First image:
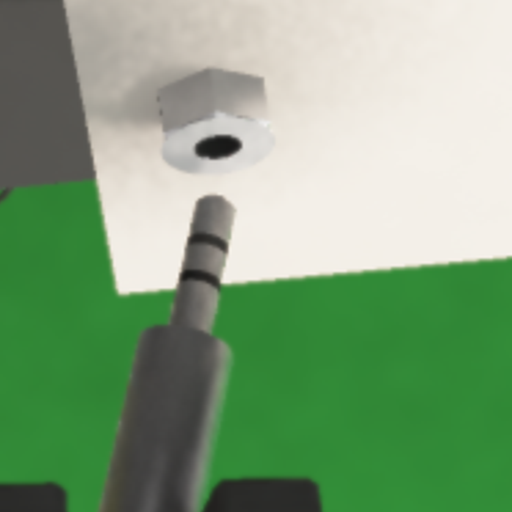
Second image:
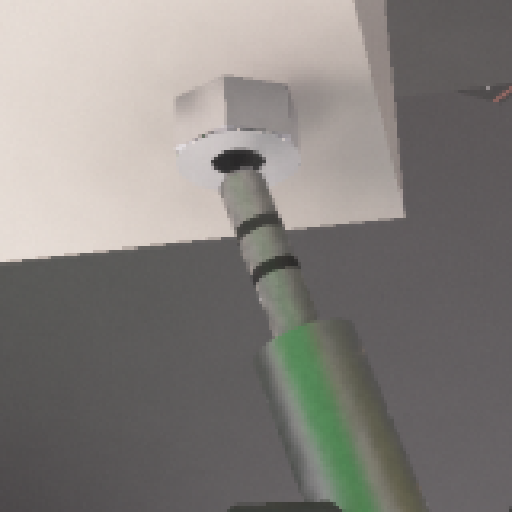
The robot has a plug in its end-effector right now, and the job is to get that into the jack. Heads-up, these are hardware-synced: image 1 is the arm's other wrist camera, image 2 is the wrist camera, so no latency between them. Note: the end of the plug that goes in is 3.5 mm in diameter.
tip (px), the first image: [216, 202]
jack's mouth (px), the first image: [217, 146]
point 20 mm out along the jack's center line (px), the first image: [248, 369]
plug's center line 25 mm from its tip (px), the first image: [158, 475]
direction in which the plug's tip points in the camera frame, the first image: [0.27, -0.80, 0.54]
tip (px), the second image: [238, 177]
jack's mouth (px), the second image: [238, 161]
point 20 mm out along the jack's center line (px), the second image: [247, 409]
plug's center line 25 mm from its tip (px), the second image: [360, 491]
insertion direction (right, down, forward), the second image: [-0.02, -0.85, 0.53]
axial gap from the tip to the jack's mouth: 3 mm
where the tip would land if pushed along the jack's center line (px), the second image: [237, 138]
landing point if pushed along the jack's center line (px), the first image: [212, 168]

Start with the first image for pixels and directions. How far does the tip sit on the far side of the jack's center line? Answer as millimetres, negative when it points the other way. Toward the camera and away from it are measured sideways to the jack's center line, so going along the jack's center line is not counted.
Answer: 4

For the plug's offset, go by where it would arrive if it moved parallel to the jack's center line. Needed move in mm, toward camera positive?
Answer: 4 mm

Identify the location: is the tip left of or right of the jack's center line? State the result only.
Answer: left

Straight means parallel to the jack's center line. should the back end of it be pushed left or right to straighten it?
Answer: right

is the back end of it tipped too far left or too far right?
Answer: left

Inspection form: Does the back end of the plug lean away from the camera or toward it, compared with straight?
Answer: The back end leans 5° toward the camera.

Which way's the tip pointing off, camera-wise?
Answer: Away from the camera.
